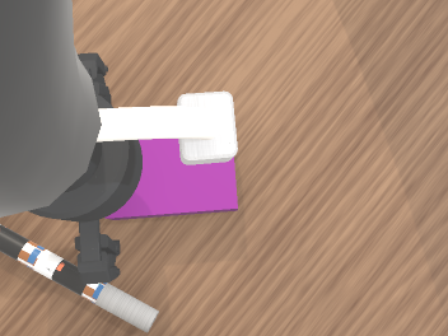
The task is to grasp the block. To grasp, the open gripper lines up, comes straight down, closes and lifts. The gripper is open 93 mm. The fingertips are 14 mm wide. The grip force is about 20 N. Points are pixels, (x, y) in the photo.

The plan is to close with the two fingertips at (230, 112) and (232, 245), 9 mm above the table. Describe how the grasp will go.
It's held firmly, and lifts cleanly.
